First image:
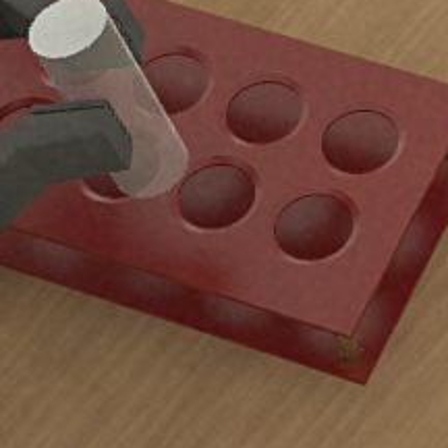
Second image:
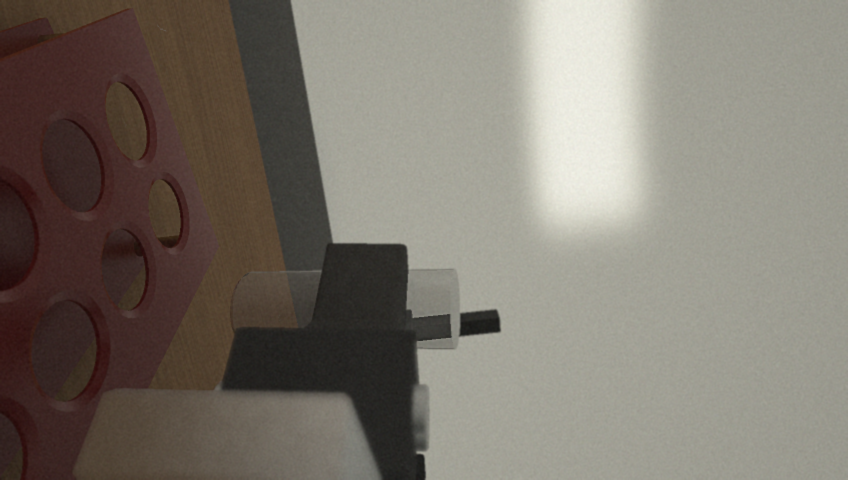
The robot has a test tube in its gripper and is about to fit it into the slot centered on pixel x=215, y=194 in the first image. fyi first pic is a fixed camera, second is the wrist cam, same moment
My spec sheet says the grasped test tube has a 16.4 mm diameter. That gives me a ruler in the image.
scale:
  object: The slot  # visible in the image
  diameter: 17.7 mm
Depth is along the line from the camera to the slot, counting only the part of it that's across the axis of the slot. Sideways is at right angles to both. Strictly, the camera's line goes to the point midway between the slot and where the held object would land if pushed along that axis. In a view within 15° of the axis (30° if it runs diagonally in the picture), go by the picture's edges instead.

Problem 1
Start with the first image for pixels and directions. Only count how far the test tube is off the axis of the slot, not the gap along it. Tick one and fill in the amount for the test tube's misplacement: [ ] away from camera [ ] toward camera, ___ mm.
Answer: Toward camera, 5 mm

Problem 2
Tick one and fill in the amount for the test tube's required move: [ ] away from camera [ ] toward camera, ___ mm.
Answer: Away from camera, 5 mm

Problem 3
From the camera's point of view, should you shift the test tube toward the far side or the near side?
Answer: The far side

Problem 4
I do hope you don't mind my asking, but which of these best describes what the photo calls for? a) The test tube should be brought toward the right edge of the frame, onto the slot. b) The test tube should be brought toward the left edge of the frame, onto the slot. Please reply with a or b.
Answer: a

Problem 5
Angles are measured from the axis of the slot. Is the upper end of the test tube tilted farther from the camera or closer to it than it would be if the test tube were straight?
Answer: farther

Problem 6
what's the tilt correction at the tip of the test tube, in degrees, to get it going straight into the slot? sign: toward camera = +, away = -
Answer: -9°

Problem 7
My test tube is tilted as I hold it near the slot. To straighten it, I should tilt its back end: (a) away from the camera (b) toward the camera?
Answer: b

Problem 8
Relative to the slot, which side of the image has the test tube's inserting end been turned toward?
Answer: Right
